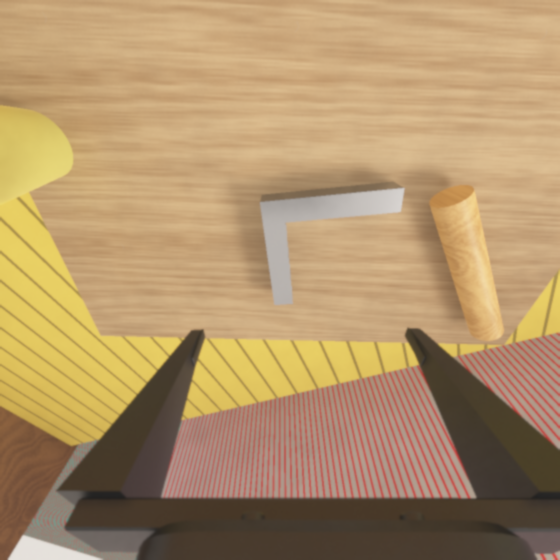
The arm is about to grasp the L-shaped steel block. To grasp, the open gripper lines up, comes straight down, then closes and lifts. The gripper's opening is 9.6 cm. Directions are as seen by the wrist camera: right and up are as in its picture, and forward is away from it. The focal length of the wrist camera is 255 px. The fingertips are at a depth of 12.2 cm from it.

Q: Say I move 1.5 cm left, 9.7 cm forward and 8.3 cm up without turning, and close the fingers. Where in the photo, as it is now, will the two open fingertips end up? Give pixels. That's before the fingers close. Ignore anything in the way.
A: (221, 212) and (332, 211)

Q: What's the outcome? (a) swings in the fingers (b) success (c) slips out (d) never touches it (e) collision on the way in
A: e
